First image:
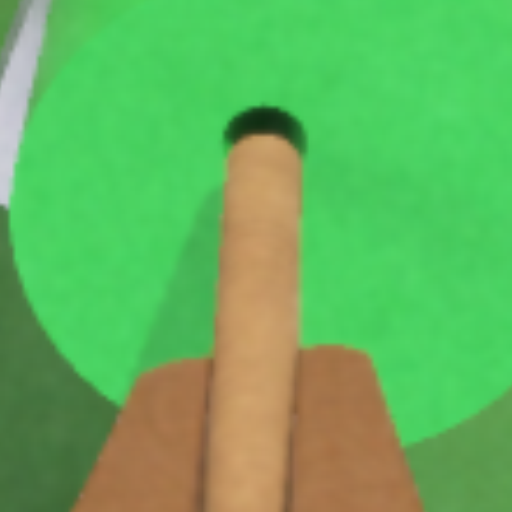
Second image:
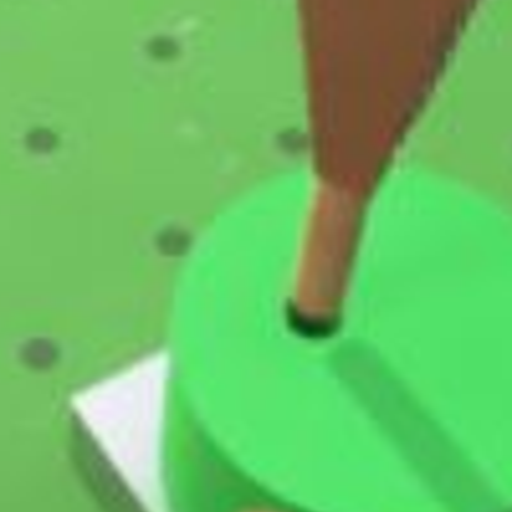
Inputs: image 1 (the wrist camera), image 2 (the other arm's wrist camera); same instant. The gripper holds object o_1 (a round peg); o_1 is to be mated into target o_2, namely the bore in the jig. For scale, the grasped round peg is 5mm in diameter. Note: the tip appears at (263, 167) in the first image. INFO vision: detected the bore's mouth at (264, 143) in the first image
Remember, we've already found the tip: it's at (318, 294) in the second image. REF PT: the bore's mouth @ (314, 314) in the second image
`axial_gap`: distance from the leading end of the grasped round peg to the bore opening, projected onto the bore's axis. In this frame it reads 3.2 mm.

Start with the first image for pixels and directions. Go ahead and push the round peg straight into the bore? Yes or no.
Yes. It's lined up and straight, so push it straight in.

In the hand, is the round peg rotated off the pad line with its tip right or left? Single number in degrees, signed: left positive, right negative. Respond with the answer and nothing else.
0
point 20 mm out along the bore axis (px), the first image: (257, 308)
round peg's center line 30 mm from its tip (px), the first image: (252, 440)
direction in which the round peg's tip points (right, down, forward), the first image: [0.00, -0.53, 0.85]
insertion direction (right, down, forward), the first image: [0.00, -0.53, 0.85]
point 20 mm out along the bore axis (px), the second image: (346, 179)
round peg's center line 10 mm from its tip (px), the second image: (334, 228)
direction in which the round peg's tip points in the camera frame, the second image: [0.00, 0.48, 0.88]
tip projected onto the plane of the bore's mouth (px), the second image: (314, 314)
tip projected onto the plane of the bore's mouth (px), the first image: (264, 143)

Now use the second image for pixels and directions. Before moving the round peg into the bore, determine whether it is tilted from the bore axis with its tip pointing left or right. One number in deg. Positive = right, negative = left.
0
